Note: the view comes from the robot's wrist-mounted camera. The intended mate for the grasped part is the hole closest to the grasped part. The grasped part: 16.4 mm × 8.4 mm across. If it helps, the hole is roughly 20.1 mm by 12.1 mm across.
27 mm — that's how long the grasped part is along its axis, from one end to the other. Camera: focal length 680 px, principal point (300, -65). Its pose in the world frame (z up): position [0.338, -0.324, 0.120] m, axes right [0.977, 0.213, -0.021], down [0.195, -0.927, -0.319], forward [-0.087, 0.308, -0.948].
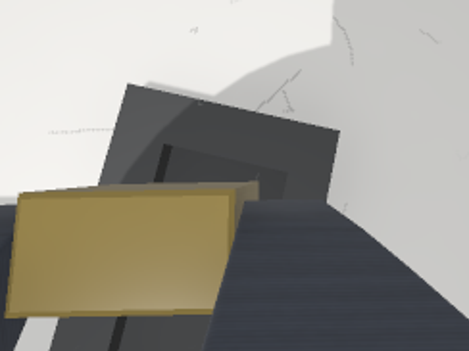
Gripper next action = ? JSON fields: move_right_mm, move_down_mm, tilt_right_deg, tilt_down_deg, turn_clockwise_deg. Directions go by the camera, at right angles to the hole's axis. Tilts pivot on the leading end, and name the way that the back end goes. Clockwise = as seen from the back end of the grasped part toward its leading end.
{"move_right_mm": -0.8, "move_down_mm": -1.2, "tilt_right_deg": -1, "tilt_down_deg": 0, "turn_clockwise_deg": 13}
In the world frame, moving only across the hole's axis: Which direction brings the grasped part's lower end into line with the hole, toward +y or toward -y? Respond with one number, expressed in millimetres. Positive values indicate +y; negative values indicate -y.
1.0
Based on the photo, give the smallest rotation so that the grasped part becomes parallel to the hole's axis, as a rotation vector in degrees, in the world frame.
[0, -1, 0]
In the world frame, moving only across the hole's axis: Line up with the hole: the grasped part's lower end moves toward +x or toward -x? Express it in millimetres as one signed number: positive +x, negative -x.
-1.1
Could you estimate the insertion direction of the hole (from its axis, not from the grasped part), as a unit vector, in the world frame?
[0.00, 0.00, -1.00]
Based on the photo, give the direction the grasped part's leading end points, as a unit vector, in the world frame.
[-0.01, -0.01, -1.00]
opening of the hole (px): (215, 198)
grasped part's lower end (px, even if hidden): (184, 223)
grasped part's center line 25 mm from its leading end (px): (129, 248)
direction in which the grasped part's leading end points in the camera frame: [0.01, 0.32, 0.95]
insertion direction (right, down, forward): [0.02, 0.32, 0.95]
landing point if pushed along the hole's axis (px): (220, 206)
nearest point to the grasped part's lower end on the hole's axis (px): (178, 211)
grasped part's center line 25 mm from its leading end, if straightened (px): (125, 250)
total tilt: 1 degree
